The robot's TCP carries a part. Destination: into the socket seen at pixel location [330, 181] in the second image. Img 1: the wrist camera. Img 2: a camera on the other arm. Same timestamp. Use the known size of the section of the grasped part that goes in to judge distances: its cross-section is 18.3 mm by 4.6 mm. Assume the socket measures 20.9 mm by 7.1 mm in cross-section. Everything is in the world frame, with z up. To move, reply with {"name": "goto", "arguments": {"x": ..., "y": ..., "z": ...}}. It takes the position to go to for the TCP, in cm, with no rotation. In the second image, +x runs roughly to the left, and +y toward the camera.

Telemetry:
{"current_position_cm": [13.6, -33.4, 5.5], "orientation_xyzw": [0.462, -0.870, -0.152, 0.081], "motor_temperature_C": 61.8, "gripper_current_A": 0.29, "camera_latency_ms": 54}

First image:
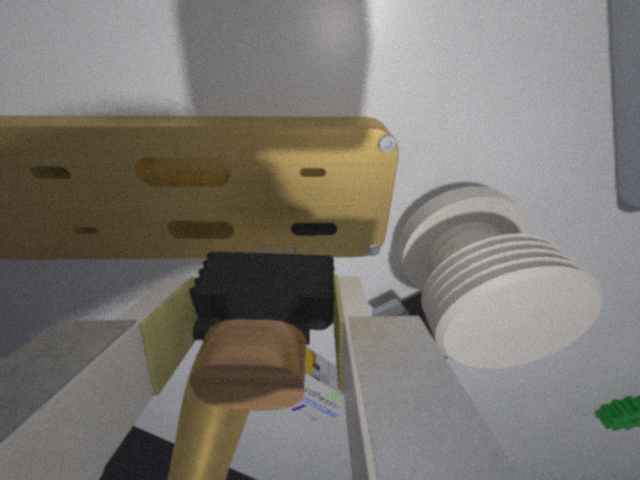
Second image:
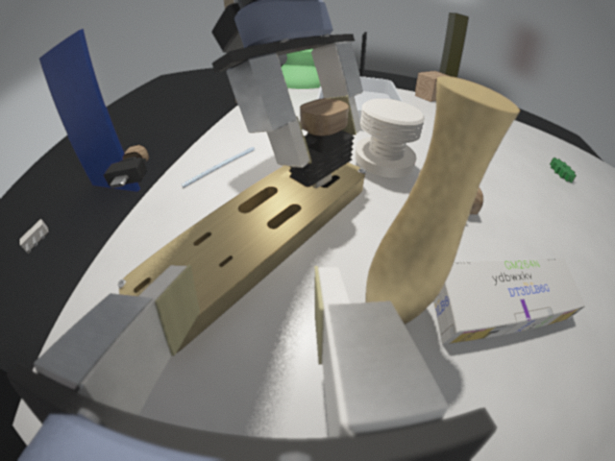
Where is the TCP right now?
[13.6, -33.4, 5.5]
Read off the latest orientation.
[0.462, -0.870, -0.152, 0.081]
